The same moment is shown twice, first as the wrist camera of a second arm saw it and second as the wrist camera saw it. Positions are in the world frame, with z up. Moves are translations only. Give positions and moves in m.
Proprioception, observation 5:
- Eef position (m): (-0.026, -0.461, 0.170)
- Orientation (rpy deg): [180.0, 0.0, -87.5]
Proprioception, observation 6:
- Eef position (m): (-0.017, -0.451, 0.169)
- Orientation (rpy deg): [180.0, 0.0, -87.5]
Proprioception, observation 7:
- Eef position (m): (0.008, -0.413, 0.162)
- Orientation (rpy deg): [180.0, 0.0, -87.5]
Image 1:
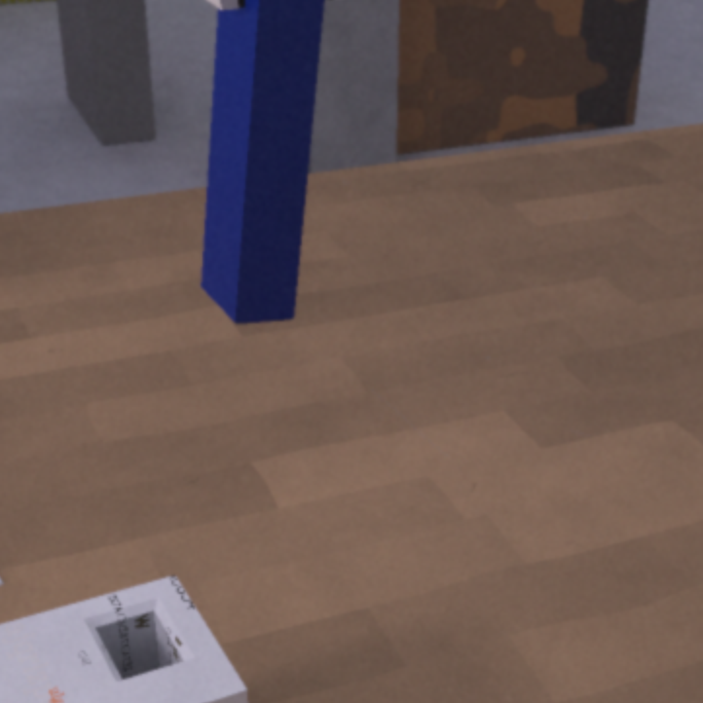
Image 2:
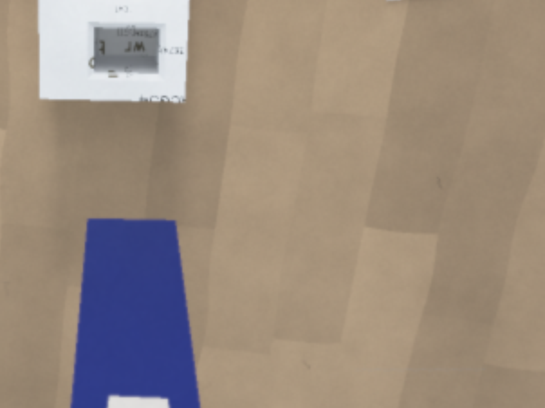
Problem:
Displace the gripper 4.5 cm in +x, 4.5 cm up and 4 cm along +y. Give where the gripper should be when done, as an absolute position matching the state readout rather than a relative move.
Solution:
(0.053, -0.373, 0.207)
